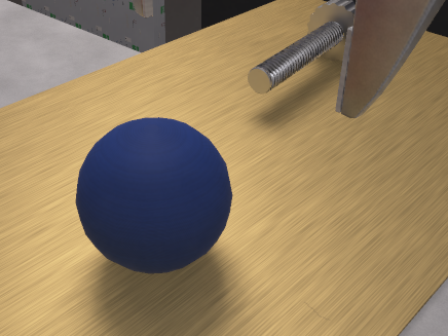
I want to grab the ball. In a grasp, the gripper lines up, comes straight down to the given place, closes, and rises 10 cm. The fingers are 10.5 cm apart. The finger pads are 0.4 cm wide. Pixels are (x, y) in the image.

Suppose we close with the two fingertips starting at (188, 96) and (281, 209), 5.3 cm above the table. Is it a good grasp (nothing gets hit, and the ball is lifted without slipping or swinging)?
No
